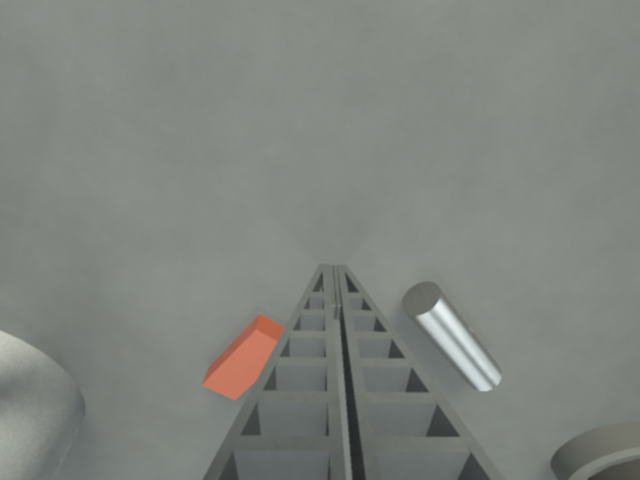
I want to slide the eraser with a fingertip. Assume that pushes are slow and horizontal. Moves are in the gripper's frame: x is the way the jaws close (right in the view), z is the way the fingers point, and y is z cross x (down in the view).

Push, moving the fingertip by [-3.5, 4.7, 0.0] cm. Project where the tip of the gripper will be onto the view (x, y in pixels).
[268, 336]

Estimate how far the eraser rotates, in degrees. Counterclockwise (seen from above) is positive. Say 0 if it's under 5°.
0

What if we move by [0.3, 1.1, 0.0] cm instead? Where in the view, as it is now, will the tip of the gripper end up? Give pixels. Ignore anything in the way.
[337, 289]
